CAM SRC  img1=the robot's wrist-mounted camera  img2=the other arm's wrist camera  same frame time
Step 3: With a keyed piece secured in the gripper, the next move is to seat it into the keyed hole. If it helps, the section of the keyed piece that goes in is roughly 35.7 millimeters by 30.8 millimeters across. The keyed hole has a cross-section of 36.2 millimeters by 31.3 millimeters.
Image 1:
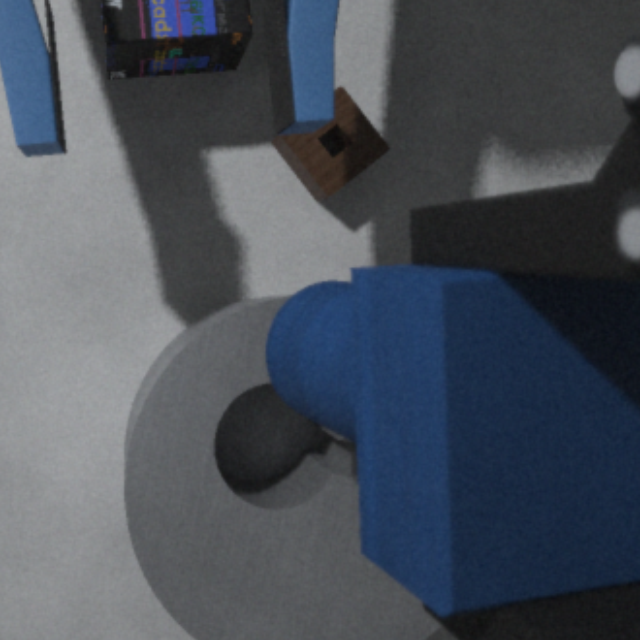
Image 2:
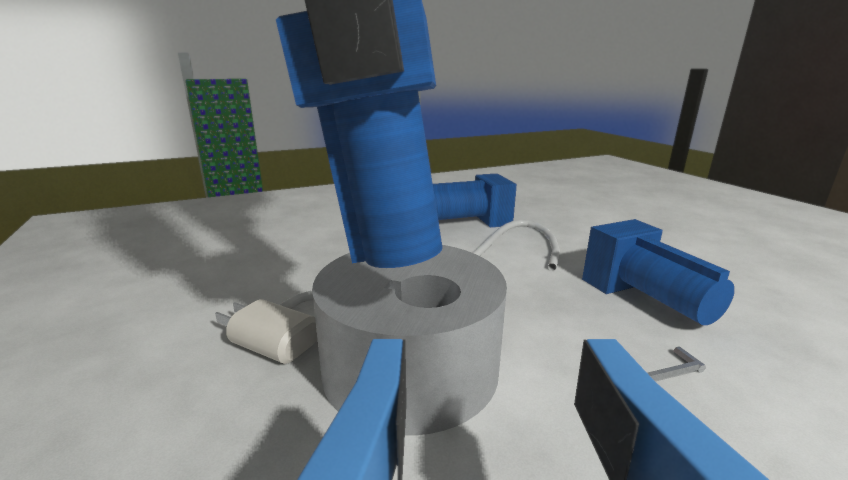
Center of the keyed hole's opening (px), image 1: (276, 445)
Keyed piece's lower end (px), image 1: (332, 350)
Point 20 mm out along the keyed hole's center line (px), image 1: (291, 459)
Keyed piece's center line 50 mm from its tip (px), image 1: (449, 387)
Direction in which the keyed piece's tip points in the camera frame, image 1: [-0.27, -0.02, 0.96]
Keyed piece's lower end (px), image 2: (404, 252)
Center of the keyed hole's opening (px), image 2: (427, 290)
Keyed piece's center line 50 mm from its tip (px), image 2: (380, 123)
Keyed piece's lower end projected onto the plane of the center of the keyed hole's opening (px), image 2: (404, 318)
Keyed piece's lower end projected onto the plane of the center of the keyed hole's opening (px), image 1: (305, 344)

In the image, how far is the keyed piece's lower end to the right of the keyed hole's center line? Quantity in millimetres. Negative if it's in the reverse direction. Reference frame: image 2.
-10.2

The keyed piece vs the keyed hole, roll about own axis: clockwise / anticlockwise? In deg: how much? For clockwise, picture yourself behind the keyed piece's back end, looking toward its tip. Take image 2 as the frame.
Anticlockwise, 15°

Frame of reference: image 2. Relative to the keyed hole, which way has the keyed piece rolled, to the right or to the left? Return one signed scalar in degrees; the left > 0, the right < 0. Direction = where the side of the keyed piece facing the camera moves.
-15

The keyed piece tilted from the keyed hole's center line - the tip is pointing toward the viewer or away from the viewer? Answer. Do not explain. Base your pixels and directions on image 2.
Toward

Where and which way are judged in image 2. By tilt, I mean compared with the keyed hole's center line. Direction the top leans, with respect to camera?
Away from the camera.

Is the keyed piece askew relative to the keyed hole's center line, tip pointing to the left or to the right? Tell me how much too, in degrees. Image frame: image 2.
Right, 10°

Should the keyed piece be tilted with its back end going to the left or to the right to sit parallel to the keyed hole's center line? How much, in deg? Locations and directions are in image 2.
Right, 10°

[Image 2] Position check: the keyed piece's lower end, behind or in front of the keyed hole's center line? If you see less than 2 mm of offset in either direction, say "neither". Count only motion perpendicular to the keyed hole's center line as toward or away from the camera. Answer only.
In front

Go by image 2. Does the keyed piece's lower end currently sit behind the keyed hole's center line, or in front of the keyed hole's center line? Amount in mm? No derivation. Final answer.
In front, 23.9 mm

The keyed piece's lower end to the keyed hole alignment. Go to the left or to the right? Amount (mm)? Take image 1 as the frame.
Left, 7.3 mm

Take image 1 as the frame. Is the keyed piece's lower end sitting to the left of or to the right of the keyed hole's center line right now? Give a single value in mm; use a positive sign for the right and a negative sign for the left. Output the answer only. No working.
7.3
